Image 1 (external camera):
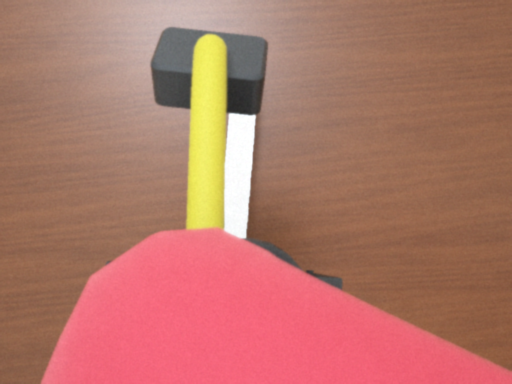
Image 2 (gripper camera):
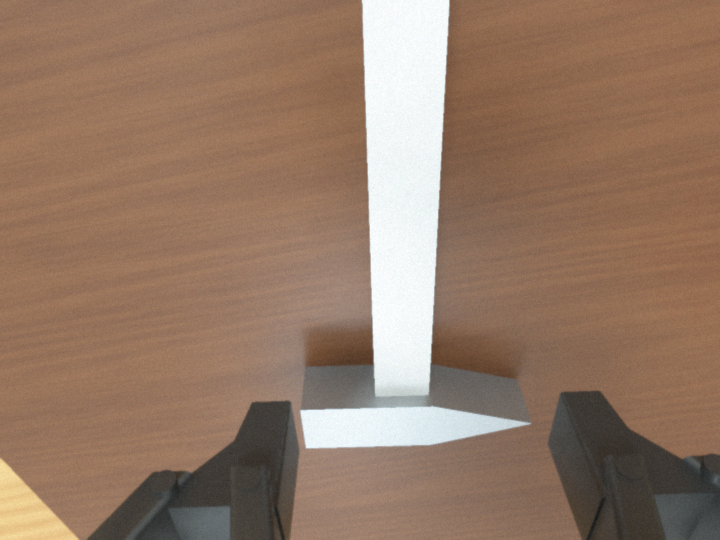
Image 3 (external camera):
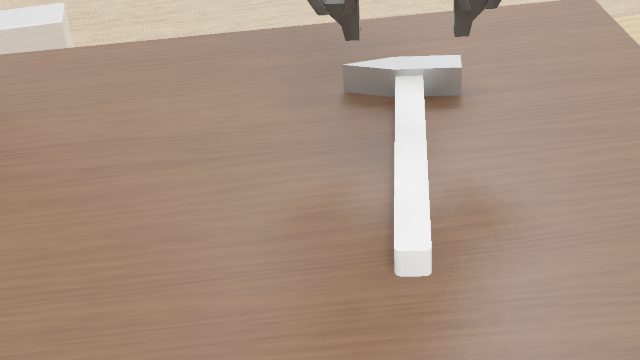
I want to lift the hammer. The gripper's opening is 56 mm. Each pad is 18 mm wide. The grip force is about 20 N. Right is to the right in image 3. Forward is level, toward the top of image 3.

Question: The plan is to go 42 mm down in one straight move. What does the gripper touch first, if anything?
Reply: Nothing
